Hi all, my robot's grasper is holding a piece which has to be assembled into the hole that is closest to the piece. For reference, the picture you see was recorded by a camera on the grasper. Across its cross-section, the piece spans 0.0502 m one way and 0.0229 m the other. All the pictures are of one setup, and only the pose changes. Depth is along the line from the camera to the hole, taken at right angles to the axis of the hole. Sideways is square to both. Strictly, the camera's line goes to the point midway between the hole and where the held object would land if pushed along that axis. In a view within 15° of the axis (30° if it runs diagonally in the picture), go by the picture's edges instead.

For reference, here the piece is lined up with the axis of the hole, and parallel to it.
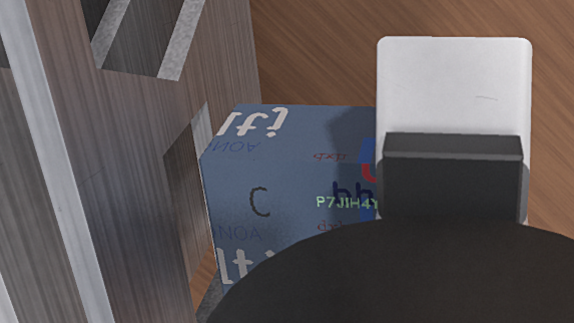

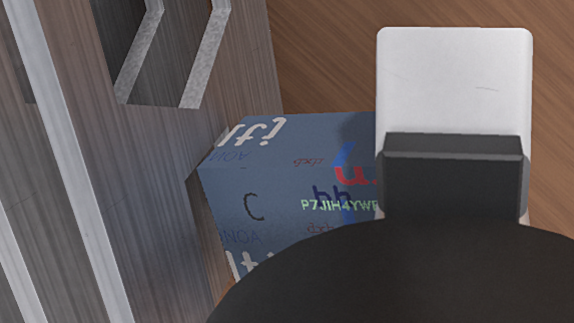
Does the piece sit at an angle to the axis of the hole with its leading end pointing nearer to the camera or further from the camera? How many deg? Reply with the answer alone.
9° further
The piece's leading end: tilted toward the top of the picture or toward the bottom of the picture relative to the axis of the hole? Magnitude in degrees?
1° down
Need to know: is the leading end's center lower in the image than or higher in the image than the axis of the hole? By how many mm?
3.3 mm higher
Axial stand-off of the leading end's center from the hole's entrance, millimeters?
3.8 mm

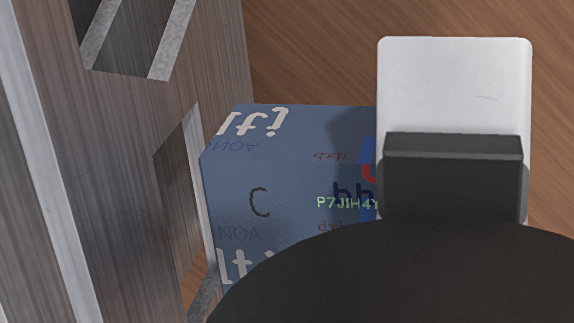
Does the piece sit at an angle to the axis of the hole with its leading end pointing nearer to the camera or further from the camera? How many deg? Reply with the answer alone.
0°
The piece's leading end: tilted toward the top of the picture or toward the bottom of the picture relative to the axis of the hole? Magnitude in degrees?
0°
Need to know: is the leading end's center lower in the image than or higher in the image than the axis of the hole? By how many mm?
0.1 mm higher
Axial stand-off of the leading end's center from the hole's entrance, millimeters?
9.0 mm

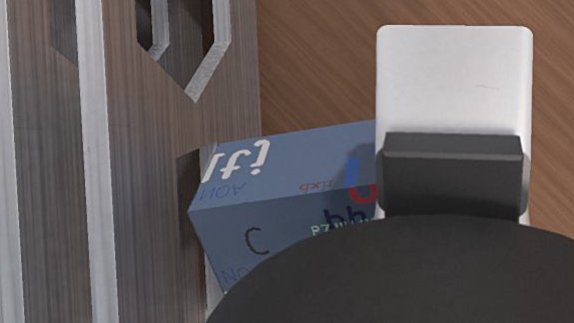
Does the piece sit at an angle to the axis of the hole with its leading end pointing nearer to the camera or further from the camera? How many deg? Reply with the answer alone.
2° further
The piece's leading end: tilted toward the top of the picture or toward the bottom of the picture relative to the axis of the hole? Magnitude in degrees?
7° down
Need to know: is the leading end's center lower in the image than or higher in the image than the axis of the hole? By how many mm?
1.6 mm lower
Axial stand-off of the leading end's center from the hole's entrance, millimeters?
9.8 mm

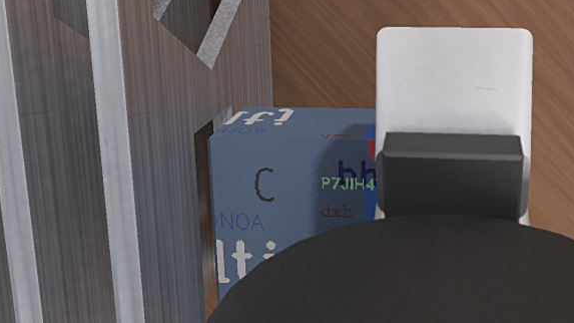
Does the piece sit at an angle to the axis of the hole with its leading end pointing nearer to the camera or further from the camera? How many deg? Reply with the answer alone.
0°
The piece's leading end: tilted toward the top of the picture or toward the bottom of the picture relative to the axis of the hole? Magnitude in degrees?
0°
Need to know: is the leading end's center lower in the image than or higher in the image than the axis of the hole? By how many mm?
0.3 mm lower
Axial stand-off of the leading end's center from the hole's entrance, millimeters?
2.3 mm

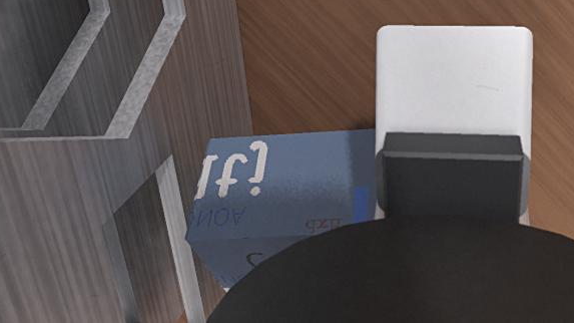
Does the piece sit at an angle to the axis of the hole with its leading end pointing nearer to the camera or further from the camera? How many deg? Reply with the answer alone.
4° nearer
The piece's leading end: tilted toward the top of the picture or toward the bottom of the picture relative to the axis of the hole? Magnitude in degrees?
10° down
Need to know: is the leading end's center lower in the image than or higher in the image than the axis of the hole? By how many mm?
11.3 mm higher
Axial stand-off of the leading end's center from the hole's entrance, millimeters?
7.6 mm

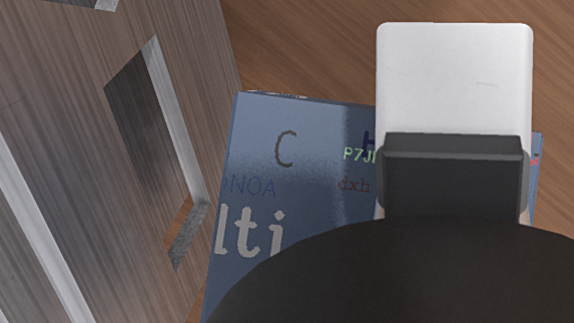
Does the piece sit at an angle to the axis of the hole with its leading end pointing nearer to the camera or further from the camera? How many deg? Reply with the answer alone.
14° nearer
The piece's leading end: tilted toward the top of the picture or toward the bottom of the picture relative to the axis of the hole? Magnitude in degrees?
8° up
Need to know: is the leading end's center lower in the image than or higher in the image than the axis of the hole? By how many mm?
11.2 mm lower
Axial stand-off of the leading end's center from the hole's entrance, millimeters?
16.7 mm

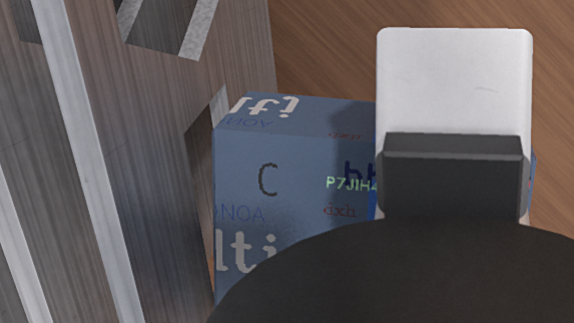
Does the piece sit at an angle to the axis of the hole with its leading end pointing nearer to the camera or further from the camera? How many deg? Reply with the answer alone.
5° nearer
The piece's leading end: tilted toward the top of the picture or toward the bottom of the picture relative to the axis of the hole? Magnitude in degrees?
2° up
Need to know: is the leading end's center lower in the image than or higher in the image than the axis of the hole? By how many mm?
2.0 mm lower
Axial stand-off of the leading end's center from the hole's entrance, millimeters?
3.6 mm
